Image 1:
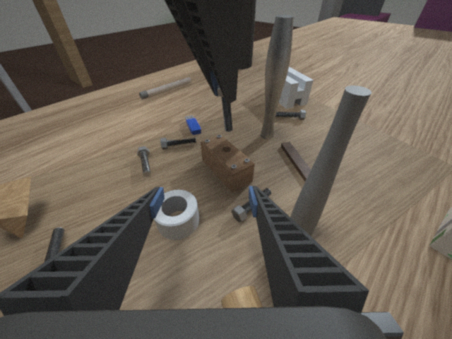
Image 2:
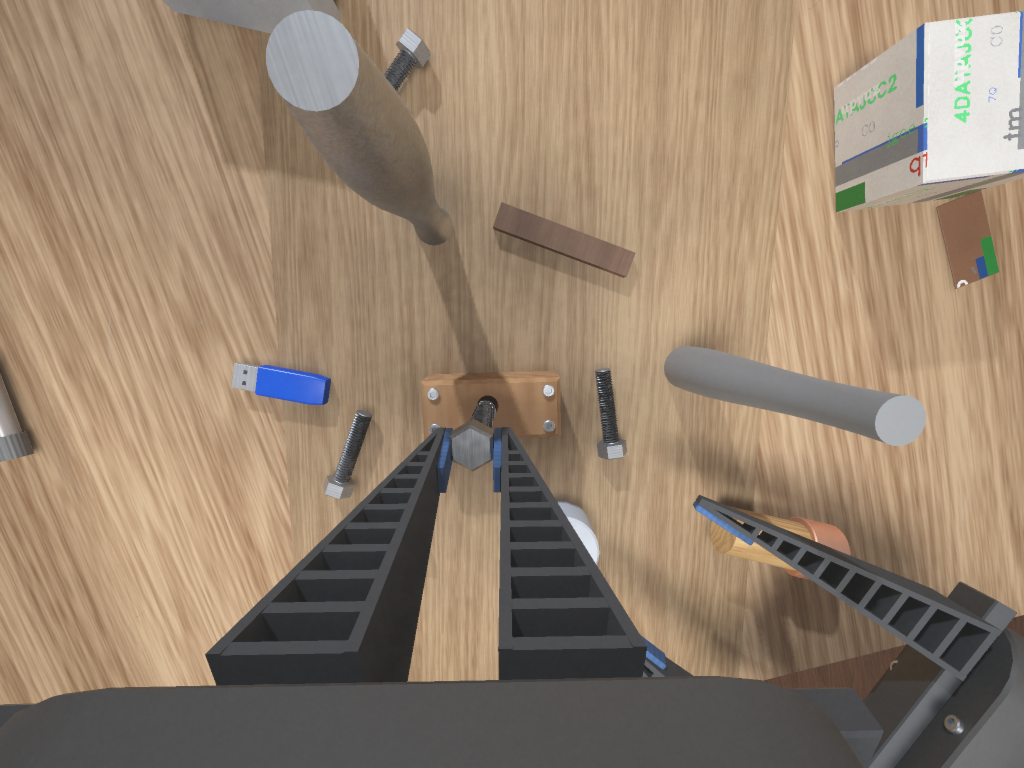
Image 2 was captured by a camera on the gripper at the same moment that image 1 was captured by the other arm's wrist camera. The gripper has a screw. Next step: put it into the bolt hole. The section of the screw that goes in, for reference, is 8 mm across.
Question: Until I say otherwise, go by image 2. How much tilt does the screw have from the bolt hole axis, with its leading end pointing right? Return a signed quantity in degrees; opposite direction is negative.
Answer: 3

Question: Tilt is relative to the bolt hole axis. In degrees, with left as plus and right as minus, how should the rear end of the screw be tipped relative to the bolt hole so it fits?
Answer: -3°

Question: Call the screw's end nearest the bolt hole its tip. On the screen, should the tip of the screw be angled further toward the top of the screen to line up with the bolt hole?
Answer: No

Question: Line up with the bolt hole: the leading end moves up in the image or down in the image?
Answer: down

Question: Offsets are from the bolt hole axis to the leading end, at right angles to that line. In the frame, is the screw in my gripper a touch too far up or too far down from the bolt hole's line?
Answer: up
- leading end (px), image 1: (228, 130)
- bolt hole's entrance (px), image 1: (226, 149)
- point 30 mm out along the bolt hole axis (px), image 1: (226, 124)
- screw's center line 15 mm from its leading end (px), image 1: (227, 116)
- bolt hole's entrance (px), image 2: (487, 405)
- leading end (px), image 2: (485, 410)
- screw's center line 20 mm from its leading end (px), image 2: (480, 425)
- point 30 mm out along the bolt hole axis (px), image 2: (484, 421)
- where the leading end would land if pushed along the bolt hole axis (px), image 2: (488, 399)
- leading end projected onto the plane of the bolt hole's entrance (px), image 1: (228, 148)

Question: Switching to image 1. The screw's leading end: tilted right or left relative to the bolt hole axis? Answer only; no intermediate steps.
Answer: right

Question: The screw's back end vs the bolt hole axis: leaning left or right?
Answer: left

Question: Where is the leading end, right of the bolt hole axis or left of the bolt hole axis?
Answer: right
